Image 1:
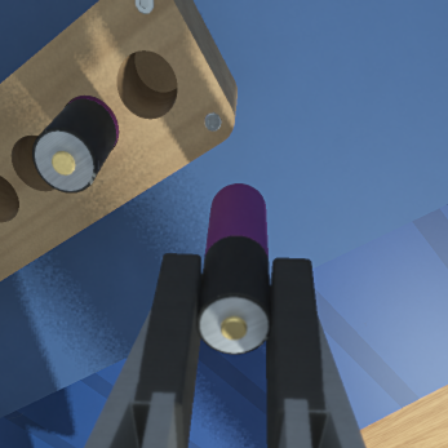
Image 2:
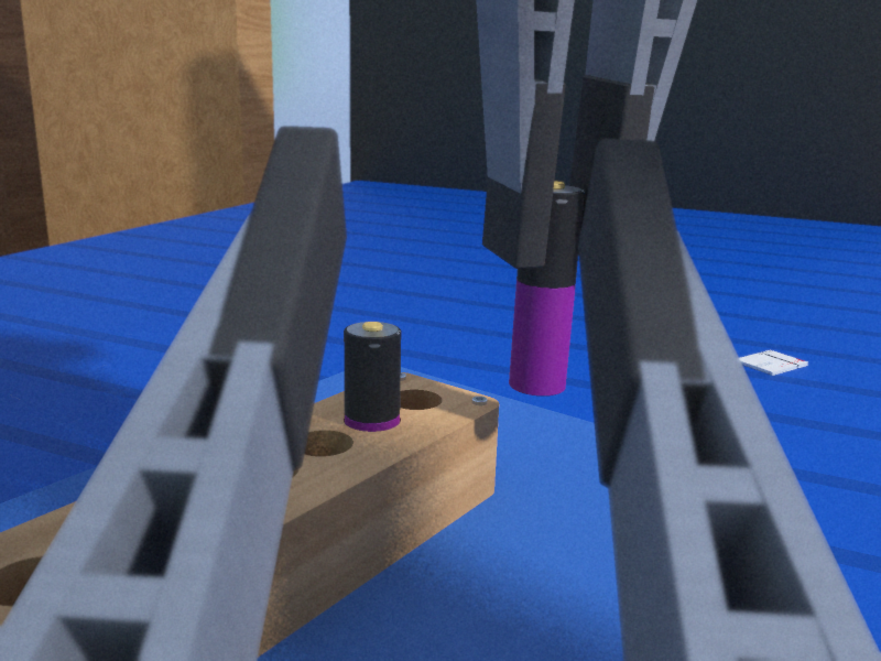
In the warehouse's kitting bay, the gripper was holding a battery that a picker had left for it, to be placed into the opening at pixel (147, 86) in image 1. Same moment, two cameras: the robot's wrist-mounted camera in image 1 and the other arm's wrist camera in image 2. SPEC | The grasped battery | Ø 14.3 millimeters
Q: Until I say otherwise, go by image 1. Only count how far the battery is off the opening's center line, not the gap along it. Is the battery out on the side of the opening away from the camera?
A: Yes

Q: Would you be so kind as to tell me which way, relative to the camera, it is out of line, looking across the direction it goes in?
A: Away from the camera

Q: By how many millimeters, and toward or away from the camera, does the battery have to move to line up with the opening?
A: 18 mm toward the camera.

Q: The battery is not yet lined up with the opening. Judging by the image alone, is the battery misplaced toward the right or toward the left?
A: Toward the right
